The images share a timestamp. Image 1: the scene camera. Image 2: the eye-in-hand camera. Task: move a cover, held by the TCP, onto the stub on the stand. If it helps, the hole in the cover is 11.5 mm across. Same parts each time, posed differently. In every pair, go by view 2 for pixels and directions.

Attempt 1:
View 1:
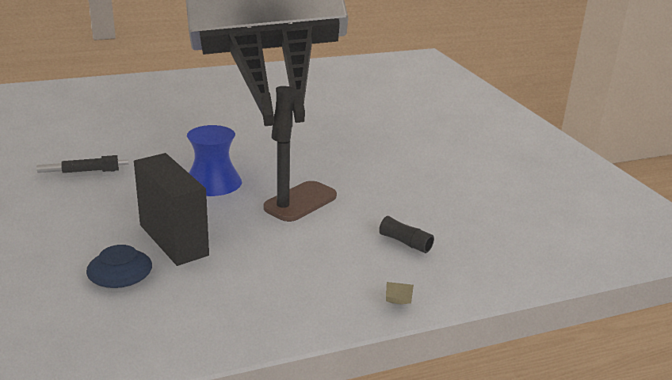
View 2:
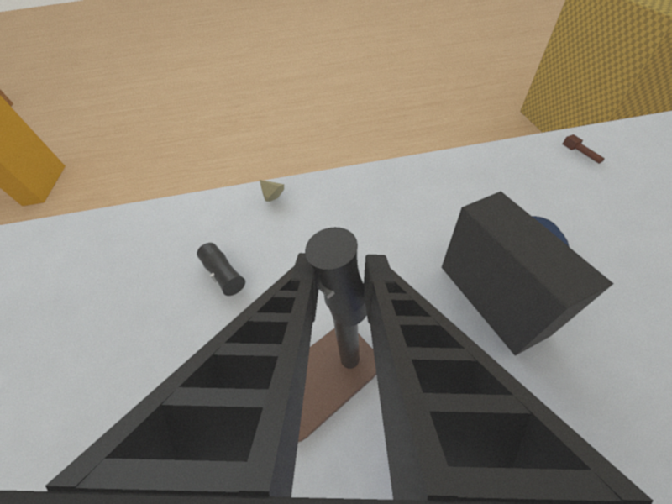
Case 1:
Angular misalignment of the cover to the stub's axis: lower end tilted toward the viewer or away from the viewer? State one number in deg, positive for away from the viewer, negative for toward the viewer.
-1
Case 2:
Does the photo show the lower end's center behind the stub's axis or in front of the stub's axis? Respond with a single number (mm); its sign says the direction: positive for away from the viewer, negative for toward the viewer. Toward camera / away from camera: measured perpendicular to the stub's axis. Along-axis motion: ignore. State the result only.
-0.2

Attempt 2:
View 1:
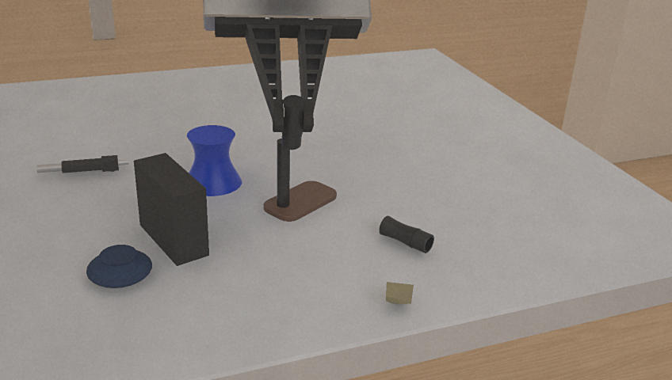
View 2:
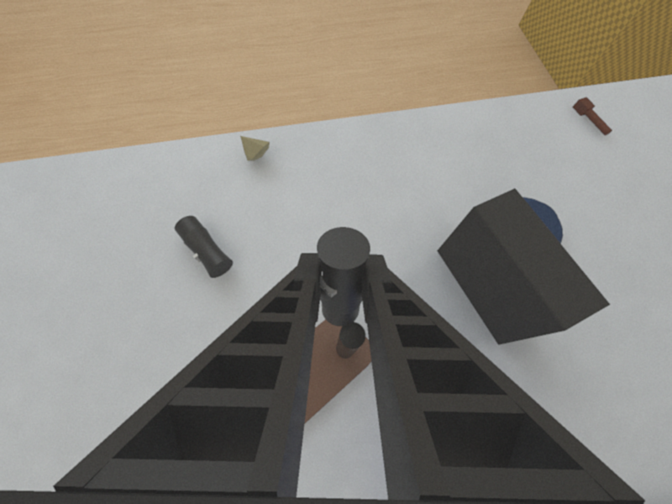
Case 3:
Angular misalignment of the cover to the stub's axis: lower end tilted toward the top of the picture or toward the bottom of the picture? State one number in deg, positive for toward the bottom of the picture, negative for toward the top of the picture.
15
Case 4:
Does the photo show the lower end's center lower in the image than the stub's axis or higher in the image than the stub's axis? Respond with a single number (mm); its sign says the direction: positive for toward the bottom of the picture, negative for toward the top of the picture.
-10.1

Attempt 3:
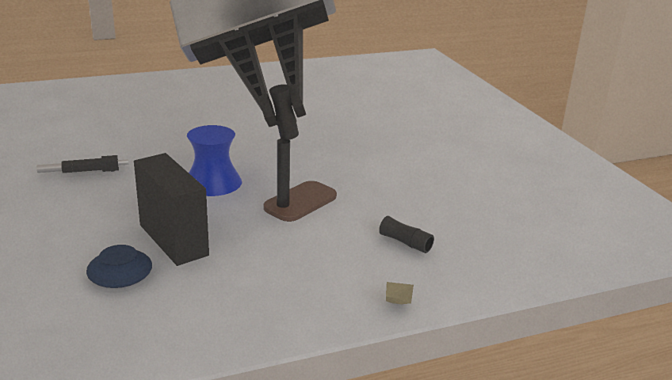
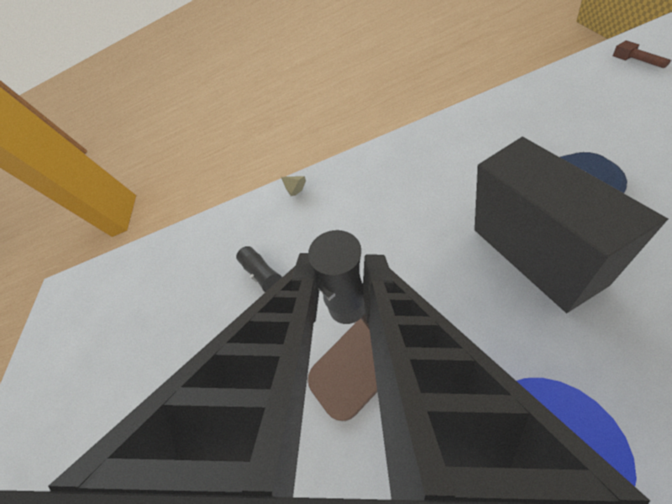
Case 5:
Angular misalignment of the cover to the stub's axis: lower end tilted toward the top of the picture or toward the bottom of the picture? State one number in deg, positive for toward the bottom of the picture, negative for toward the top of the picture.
1
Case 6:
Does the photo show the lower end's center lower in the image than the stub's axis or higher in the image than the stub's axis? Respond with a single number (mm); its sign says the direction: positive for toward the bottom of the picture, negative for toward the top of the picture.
4.7

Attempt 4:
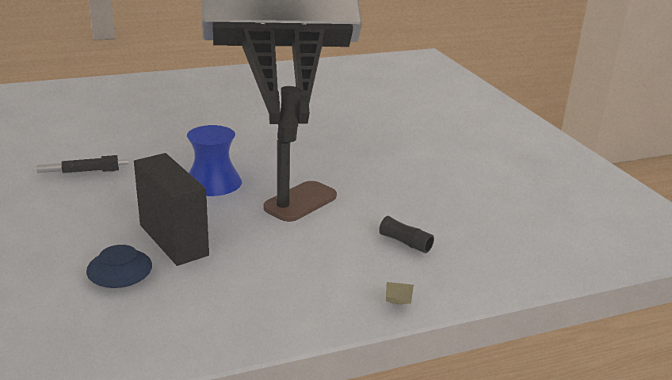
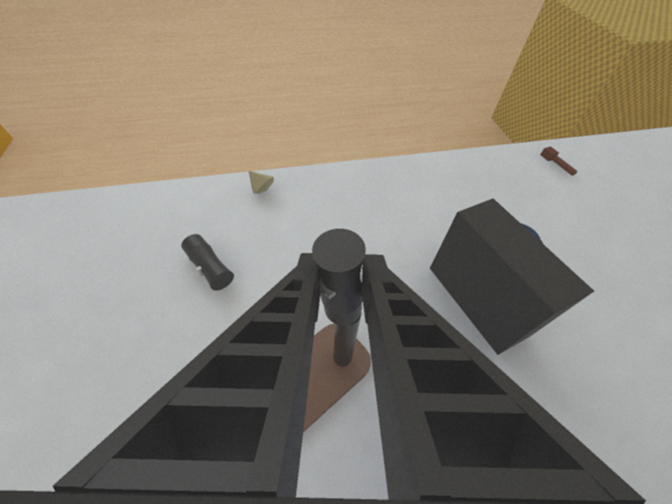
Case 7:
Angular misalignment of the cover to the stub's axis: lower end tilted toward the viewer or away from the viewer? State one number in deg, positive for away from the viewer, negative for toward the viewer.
1
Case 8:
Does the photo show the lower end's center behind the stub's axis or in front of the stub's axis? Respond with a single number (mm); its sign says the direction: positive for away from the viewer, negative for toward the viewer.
0.5

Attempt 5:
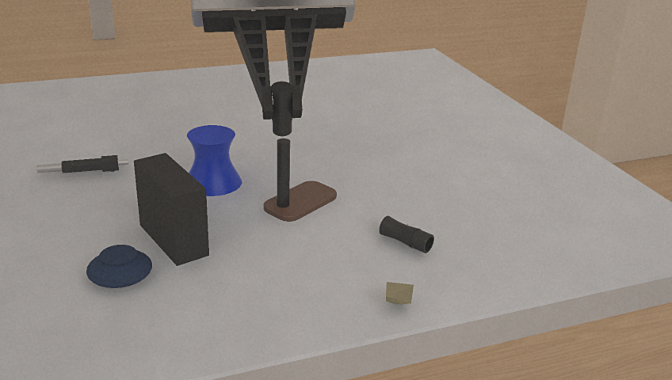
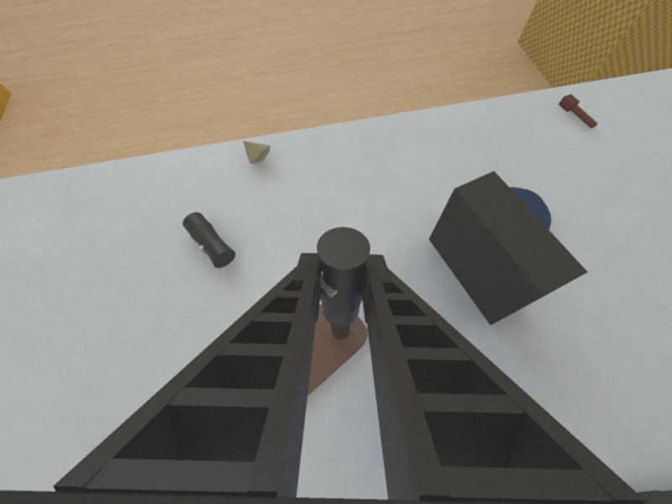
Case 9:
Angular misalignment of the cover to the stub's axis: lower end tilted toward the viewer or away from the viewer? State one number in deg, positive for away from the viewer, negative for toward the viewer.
-11
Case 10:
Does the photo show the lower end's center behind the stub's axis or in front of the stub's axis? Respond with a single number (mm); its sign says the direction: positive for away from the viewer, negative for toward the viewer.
-5.1
